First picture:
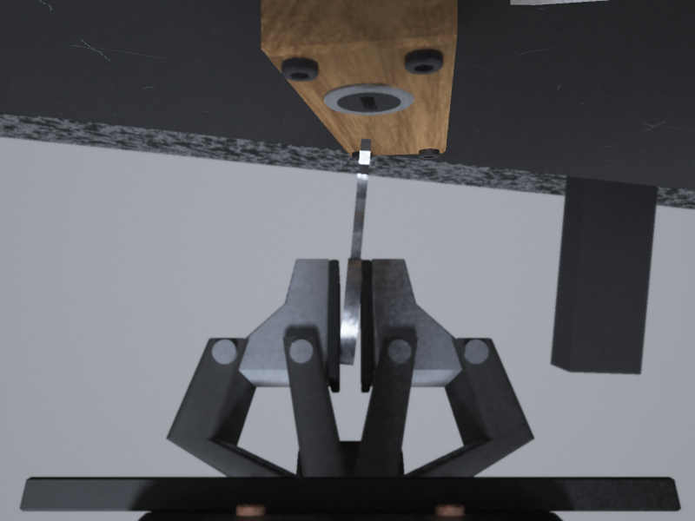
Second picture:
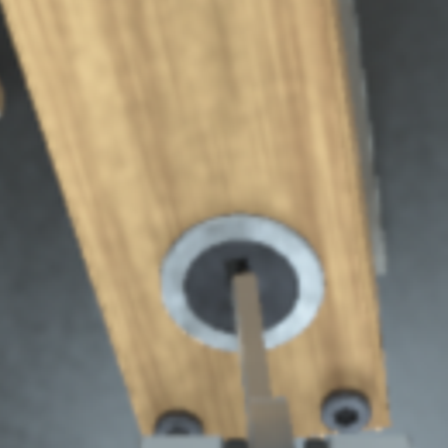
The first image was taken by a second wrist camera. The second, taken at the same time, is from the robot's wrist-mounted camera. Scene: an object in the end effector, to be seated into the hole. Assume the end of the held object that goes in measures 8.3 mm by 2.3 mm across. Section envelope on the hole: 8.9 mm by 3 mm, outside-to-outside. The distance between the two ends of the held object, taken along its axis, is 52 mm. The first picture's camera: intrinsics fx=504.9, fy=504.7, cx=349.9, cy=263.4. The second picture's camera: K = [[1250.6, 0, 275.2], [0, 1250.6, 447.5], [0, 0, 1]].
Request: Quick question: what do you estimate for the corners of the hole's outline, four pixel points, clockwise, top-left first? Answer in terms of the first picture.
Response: (359, 97), (373, 96), (377, 108), (365, 109)
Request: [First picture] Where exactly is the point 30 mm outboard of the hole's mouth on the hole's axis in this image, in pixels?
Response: (368, 237)
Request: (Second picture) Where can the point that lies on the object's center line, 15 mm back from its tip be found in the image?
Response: (253, 371)
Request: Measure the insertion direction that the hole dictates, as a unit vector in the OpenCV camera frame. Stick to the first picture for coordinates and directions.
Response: [0.00, -1.00, -0.01]
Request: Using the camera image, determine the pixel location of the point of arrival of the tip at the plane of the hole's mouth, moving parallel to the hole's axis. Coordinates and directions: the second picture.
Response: (244, 254)
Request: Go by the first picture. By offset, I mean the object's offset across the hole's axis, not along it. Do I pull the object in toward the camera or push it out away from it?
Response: Pull it in toward the camera, 4.9 mm.
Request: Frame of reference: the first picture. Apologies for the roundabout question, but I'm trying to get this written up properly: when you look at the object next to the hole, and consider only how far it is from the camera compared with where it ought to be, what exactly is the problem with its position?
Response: It's too far from the camera
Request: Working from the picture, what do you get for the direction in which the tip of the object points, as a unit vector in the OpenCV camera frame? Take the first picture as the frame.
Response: [0.09, -1.00, -0.03]
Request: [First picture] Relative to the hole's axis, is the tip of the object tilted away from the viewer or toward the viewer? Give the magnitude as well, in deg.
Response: toward, 0.9°
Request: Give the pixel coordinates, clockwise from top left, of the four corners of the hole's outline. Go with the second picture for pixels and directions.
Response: (222, 260), (247, 256), (260, 316), (236, 319)
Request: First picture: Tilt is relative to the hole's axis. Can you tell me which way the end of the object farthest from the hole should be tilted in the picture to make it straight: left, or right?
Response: Right
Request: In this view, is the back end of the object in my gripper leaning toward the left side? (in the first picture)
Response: Yes
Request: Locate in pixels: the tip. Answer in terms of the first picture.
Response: (366, 140)
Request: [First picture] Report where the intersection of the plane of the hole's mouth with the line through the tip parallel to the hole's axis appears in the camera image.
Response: (366, 109)
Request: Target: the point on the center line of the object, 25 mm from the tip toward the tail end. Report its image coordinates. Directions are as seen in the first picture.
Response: (356, 247)
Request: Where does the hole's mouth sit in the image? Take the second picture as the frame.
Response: (241, 288)
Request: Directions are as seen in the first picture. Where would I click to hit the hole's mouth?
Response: (368, 102)
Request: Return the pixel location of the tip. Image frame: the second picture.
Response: (243, 290)
